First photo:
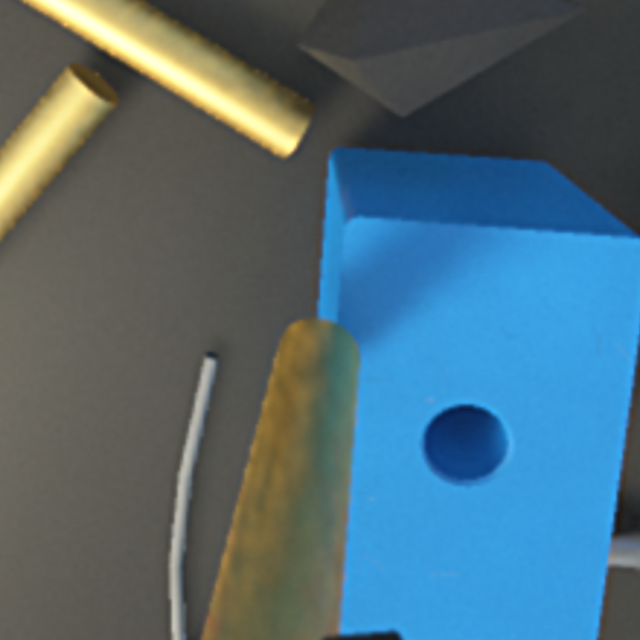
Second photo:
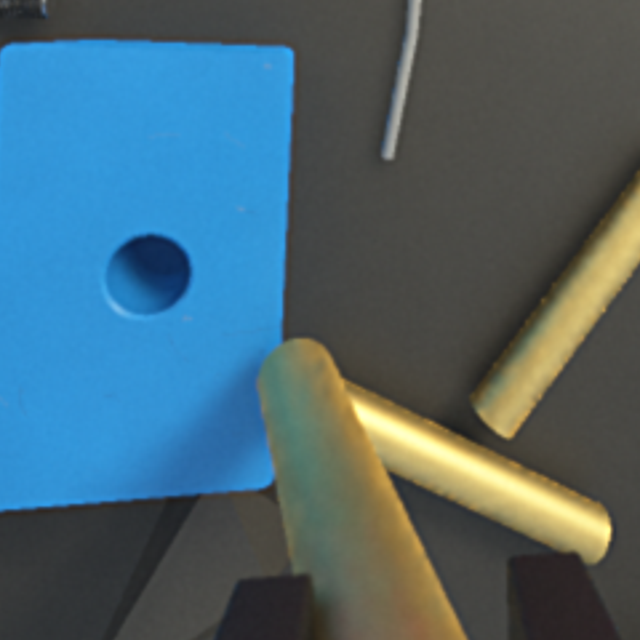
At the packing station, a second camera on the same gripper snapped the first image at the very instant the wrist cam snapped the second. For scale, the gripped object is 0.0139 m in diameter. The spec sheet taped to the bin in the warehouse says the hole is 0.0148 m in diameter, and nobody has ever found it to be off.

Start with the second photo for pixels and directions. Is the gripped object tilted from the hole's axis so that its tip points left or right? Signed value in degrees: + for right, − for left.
-7
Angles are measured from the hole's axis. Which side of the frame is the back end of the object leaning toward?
Right
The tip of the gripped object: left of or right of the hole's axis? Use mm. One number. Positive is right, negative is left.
30
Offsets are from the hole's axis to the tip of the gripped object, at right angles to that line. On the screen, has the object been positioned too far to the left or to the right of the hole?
It has been positioned too far to the right.
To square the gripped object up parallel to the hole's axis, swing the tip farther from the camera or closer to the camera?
Closer
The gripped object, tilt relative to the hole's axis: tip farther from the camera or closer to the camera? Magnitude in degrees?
Farther, 6 degrees
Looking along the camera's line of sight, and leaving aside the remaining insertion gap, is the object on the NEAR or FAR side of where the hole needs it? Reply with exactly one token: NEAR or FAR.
FAR
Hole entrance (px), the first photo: (466, 445)
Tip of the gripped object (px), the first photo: (319, 355)
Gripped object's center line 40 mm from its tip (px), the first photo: (285, 555)
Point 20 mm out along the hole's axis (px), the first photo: (498, 532)
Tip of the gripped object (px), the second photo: (296, 377)
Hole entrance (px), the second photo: (147, 276)
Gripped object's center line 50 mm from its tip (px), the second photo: (357, 561)
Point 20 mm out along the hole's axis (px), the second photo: (119, 323)
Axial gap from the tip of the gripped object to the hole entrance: 5 mm
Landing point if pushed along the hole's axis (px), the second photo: (296, 364)
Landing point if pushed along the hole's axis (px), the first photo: (317, 339)
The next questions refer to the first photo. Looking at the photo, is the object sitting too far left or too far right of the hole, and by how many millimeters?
Too far left, 21 mm
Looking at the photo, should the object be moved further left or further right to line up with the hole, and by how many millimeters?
Further right, 21 mm
